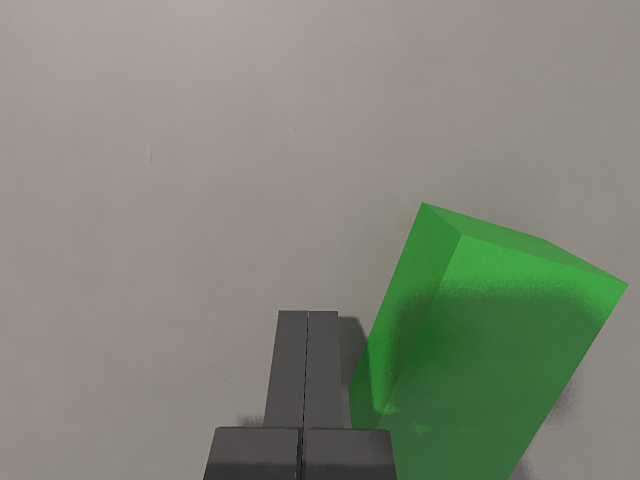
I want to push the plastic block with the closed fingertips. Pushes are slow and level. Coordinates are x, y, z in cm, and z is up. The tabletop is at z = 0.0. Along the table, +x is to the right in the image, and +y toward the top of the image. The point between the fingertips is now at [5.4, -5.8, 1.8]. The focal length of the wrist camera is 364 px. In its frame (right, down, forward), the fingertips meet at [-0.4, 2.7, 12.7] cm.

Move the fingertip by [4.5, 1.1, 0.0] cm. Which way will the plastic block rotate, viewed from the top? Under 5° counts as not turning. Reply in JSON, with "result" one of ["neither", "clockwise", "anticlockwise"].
{"result": "clockwise"}

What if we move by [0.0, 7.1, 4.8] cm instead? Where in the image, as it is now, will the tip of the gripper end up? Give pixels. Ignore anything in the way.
[295, 87]

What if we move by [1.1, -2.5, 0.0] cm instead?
[339, 375]

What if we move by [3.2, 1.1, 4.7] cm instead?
[446, 383]
